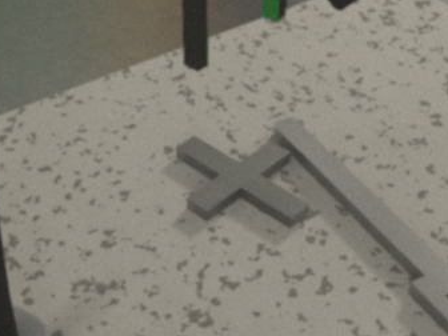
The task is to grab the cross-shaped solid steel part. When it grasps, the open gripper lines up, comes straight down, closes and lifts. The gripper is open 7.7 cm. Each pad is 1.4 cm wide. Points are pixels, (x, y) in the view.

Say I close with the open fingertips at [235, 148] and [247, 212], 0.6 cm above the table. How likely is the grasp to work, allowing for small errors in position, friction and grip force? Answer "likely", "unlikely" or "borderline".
likely
